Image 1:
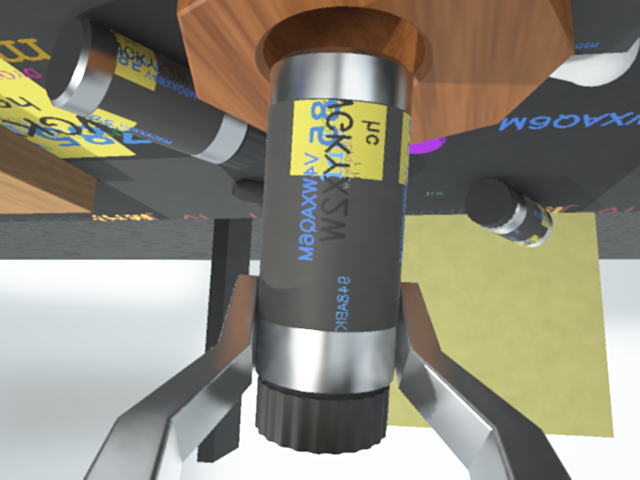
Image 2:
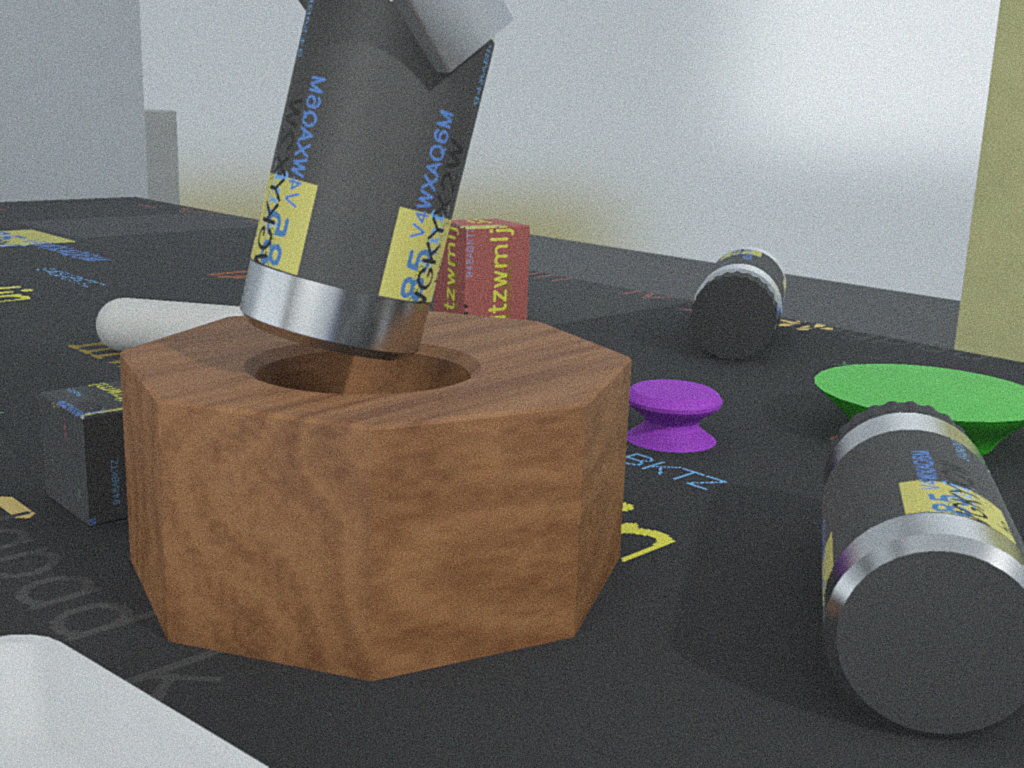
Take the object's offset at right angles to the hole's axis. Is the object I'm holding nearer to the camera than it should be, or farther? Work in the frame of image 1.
It's nearer than it should be.
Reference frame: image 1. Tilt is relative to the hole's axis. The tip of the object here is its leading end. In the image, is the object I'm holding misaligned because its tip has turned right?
Yes
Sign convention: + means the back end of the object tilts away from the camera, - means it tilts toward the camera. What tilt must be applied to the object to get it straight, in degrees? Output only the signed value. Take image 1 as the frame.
-13.8
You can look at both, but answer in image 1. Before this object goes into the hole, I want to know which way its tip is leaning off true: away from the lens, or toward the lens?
Toward the lens
